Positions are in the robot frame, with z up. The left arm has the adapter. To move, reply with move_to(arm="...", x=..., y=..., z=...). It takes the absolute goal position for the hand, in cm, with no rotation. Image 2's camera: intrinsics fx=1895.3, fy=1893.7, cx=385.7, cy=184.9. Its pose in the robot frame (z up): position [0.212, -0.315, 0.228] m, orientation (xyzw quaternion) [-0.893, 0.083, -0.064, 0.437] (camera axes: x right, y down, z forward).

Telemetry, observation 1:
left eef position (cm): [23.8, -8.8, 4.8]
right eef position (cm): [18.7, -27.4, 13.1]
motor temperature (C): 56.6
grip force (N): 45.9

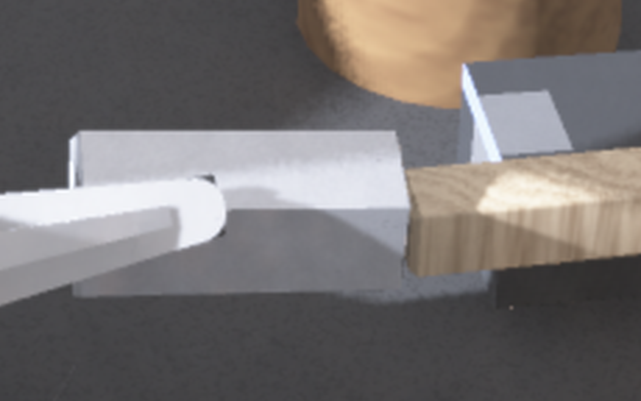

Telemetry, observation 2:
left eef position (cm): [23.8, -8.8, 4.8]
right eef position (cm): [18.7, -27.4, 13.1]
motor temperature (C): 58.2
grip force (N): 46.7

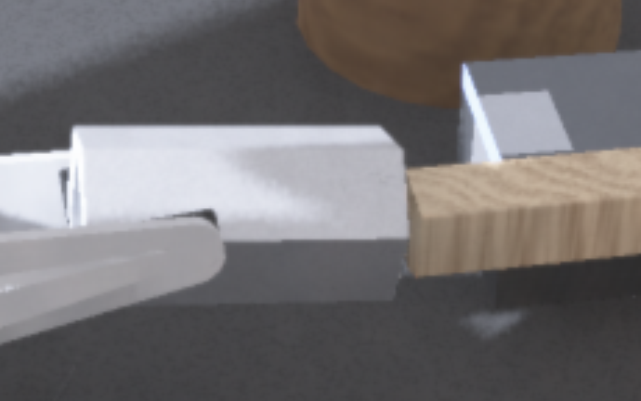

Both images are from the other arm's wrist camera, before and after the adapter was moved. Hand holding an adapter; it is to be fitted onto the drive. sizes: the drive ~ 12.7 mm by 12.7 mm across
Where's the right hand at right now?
[18.7, -27.4, 13.1]

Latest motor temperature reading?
58.2 C
